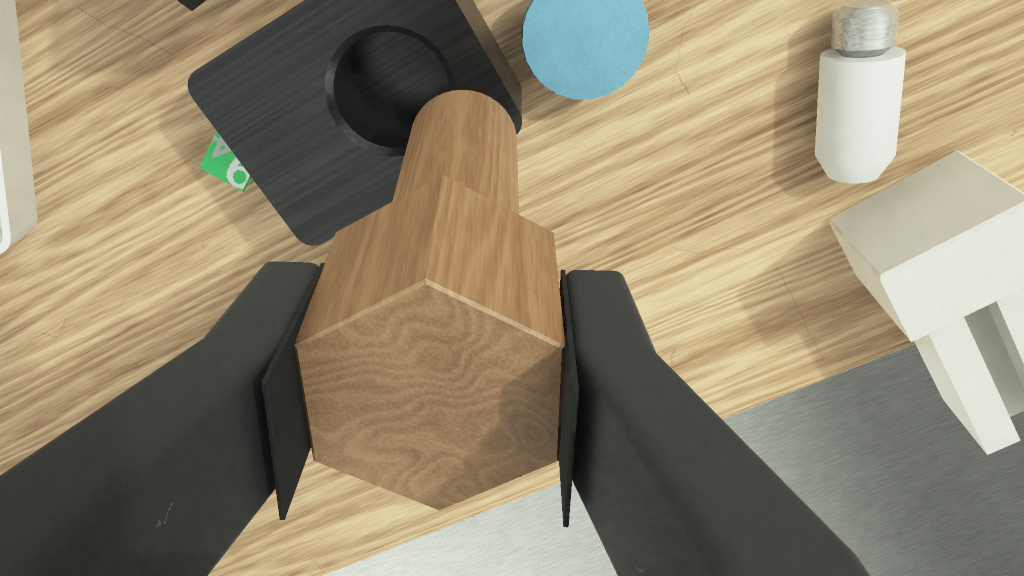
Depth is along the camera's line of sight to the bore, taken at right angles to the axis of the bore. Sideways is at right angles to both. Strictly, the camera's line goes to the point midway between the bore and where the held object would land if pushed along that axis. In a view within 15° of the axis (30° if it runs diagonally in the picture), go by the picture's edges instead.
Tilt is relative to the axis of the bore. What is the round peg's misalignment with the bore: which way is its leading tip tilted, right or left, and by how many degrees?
Left, 3 degrees
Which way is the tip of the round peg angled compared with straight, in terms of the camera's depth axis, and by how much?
Toward the camera, 4°
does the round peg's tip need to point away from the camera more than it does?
yes
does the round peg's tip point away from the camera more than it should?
no
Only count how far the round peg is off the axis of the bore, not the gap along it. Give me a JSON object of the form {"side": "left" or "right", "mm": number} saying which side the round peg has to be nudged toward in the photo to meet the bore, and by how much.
{"side": "left", "mm": 22}
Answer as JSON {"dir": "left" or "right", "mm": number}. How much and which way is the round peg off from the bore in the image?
{"dir": "right", "mm": 22}
